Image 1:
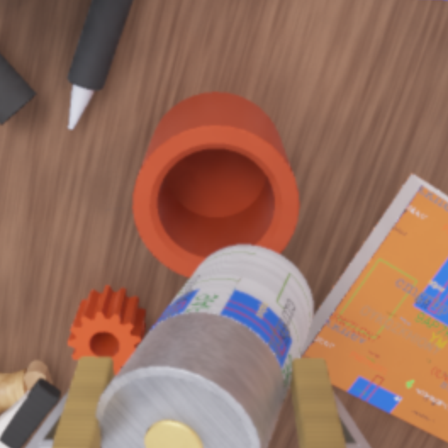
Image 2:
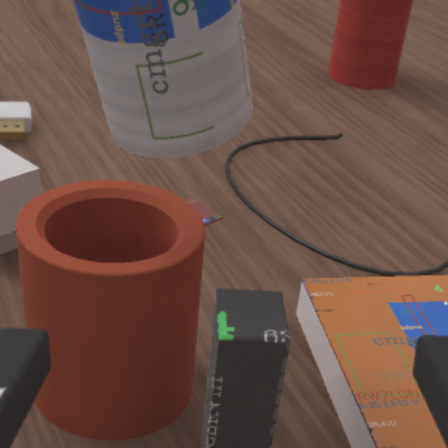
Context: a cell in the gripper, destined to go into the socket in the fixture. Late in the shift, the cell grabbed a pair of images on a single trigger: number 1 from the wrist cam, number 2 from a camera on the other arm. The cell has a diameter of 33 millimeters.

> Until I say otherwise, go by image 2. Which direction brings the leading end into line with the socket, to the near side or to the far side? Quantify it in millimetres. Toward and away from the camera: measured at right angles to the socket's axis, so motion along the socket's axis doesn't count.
7 mm to the far side

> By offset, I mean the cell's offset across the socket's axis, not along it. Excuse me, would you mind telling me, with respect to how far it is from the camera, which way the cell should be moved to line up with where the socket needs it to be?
Farther from the camera

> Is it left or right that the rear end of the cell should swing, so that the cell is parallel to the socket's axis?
Right

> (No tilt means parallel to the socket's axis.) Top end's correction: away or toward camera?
away

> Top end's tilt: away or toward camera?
toward

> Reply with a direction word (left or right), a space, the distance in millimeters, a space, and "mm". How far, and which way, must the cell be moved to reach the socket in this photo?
left 16 mm
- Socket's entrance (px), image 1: (216, 207)
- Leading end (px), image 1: (250, 304)
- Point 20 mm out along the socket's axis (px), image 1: (215, 232)
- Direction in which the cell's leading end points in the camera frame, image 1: [0.30, -0.48, 0.82]
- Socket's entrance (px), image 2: (111, 222)
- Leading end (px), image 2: (181, 116)
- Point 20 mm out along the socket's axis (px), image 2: (111, 150)
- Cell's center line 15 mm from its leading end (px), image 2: (168, 54)
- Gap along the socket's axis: 32 mm
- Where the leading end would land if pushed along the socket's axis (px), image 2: (174, 239)
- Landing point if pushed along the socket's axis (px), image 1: (246, 255)
